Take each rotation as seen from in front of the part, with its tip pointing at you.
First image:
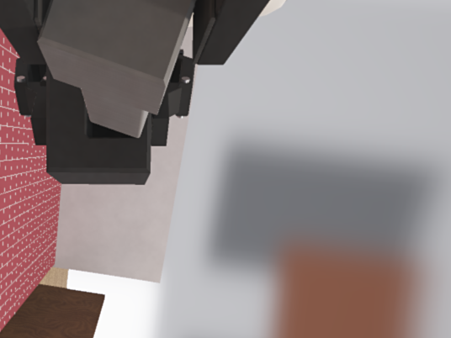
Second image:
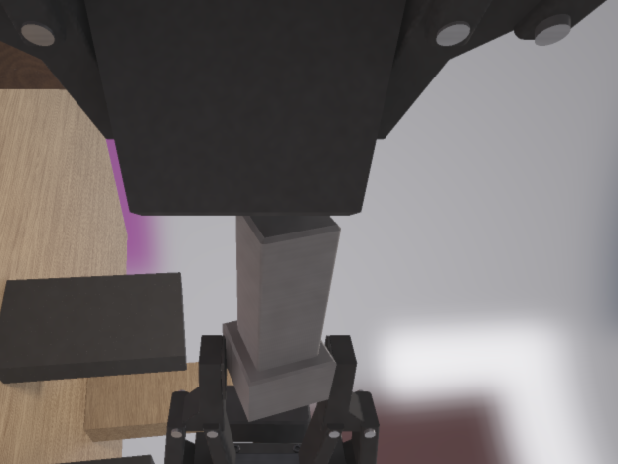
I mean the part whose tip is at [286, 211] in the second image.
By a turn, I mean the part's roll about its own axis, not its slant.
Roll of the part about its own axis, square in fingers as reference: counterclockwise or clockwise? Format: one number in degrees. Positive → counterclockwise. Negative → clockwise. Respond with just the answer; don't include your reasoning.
19
